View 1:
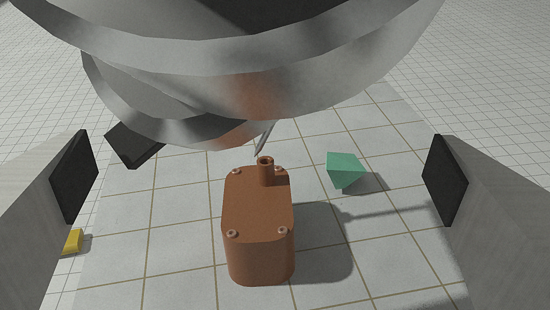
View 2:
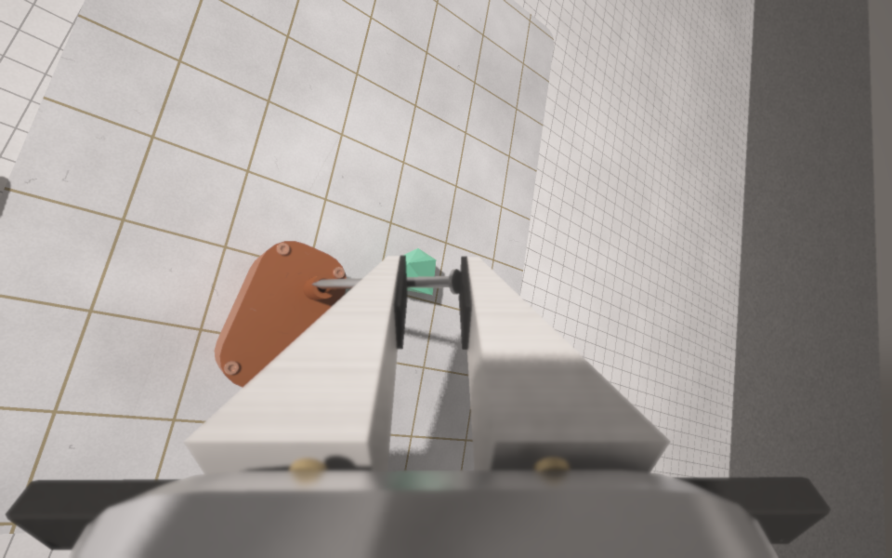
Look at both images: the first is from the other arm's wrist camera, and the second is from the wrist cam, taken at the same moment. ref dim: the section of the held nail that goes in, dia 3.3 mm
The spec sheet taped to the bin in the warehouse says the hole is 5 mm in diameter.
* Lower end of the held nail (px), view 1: (254,156)
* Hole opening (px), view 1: (265,160)
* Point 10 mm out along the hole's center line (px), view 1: (263,144)
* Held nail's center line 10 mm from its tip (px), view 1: (262,140)
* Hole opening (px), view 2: (324,286)
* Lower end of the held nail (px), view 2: (312,284)
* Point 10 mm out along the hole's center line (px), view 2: (333,284)
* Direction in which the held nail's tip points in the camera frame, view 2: [-0.89, 0.02, 0.45]
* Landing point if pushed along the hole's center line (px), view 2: (309,285)
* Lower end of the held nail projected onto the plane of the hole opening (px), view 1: (254,163)
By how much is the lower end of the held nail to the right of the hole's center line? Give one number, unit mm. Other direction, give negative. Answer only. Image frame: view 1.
-5.3
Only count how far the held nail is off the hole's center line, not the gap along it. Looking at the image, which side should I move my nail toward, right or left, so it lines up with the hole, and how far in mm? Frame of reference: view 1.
Right, 5.3 mm
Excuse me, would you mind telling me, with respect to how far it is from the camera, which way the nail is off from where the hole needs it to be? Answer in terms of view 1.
Too near the camera
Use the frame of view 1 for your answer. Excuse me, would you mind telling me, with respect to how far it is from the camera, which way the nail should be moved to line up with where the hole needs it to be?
Farther from the camera
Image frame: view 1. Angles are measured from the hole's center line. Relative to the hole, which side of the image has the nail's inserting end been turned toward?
Left
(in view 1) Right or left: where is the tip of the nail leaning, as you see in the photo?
left
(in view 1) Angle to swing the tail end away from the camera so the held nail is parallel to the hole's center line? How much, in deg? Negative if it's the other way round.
-8
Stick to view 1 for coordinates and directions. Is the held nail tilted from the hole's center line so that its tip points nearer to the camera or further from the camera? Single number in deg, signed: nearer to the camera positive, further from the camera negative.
8
